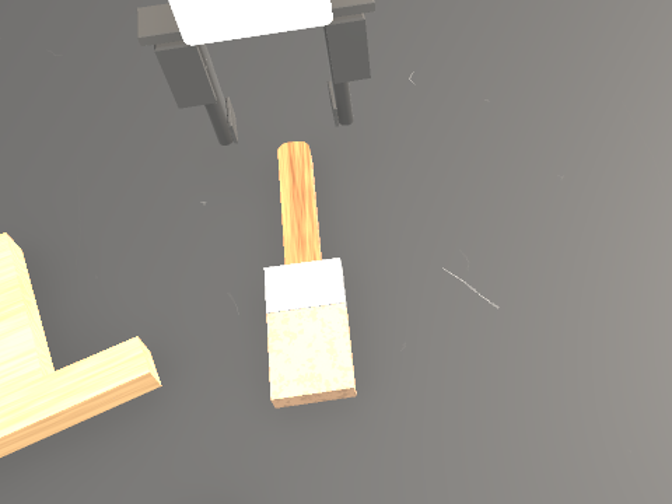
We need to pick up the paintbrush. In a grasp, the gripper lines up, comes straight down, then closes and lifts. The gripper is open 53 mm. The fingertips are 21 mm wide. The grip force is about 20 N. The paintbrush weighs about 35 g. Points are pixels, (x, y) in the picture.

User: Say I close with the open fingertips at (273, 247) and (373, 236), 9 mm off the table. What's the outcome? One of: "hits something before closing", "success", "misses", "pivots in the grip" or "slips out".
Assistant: success
